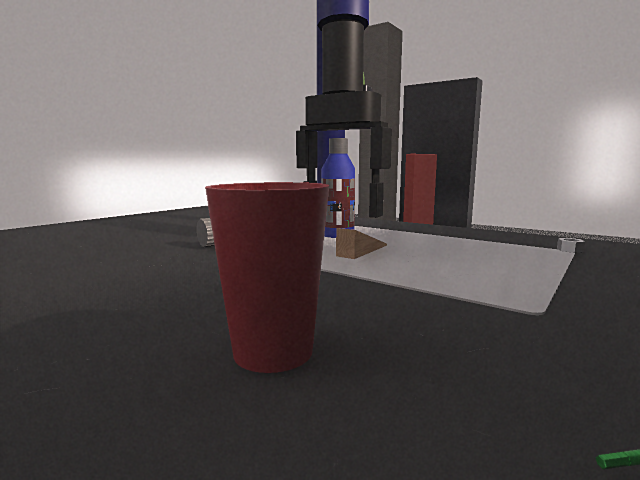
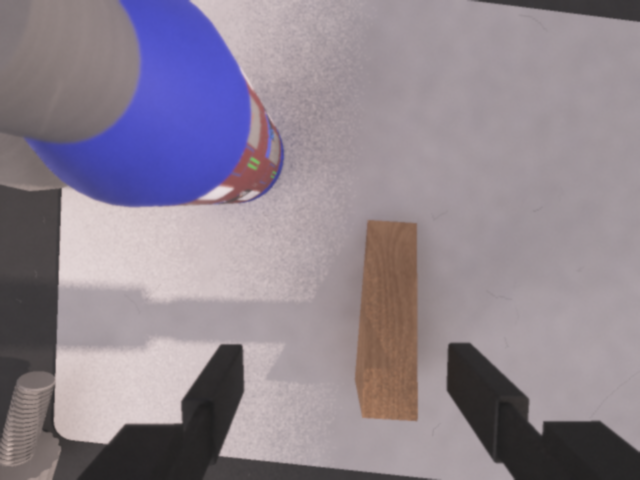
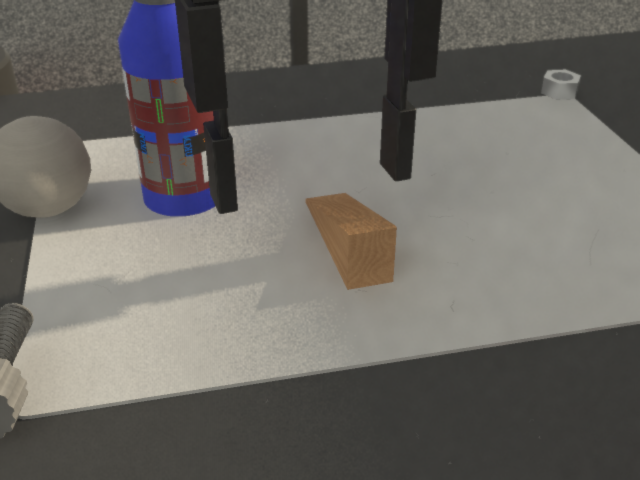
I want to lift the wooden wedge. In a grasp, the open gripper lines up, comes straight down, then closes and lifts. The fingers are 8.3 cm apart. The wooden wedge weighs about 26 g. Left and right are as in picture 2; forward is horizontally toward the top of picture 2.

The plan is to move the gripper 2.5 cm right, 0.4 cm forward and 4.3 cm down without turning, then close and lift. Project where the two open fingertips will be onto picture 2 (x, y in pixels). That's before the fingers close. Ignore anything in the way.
(307, 323) and (464, 322)

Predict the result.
It's held firmly, and lifts cleanly.

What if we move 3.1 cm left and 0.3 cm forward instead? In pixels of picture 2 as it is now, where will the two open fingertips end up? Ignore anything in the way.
(168, 360) and (371, 359)

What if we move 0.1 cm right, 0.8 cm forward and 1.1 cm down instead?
(251, 340) and (441, 339)

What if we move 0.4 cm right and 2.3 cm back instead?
(254, 420) and (453, 419)

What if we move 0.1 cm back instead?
(244, 370) and (446, 368)
